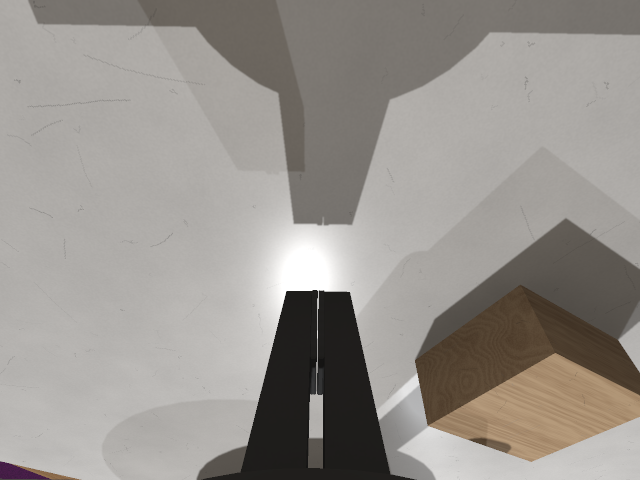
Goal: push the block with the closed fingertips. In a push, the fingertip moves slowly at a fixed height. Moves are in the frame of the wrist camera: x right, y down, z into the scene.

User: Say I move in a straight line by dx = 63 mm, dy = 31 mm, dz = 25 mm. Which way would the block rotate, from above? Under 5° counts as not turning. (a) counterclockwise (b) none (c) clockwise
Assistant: b
